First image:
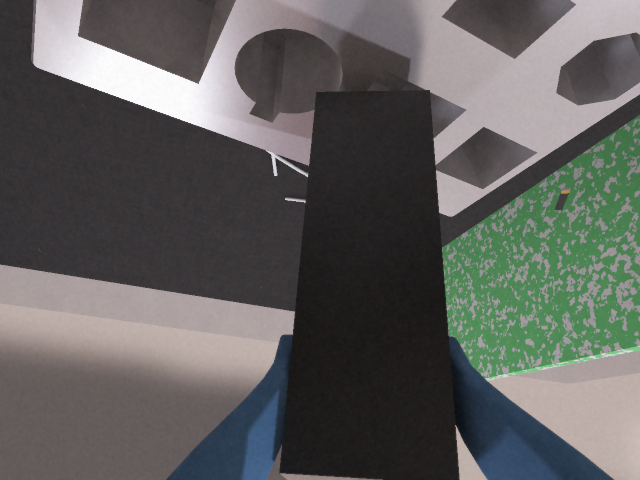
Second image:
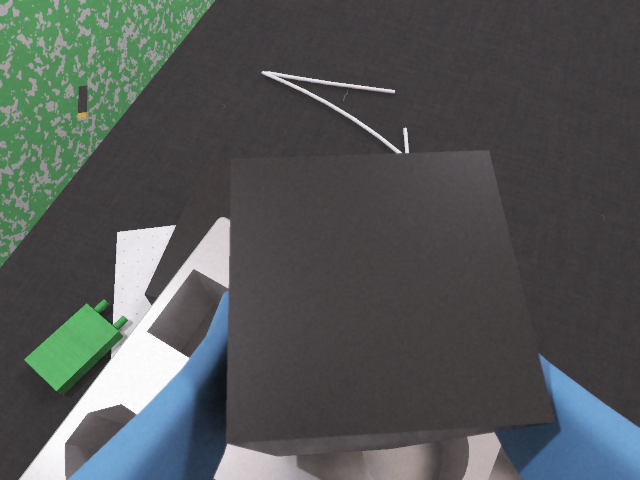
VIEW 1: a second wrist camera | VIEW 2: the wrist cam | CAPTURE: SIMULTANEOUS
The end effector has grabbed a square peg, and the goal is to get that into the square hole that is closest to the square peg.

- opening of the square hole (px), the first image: (395, 122)
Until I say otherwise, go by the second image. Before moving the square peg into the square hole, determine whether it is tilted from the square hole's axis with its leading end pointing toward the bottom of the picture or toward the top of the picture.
up
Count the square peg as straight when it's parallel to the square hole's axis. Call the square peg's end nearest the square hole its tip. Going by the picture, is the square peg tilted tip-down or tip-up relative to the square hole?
tip-up
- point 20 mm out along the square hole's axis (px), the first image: (398, 159)
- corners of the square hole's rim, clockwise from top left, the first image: (384, 69), (466, 109), (404, 163), (329, 133)
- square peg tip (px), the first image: (371, 131)
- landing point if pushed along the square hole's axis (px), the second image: (330, 398)
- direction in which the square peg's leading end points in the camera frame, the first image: [0.06, -0.85, 0.52]
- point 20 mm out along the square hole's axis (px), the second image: (299, 366)
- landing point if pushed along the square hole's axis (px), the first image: (370, 107)
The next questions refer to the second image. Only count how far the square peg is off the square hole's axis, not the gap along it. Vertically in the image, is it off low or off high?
Low
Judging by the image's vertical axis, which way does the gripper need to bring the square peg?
Up
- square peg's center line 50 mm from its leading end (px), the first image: (370, 236)
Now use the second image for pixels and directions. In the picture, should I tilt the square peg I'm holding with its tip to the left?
No
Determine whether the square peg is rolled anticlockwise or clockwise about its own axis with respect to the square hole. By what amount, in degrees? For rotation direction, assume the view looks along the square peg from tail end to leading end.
anticlockwise, 34°
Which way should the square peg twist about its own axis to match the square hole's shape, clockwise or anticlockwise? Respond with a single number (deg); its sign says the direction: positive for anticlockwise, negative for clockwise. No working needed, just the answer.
-34
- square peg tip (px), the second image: (330, 393)
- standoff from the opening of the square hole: 12.9 mm
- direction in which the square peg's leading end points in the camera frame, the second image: [-0.03, 0.42, 0.91]
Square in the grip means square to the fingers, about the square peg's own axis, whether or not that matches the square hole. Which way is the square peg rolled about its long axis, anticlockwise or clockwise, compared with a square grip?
anticlockwise
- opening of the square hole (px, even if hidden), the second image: (302, 377)
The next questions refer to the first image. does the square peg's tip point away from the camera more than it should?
yes
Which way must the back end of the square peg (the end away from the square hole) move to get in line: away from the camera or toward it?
Away from the camera
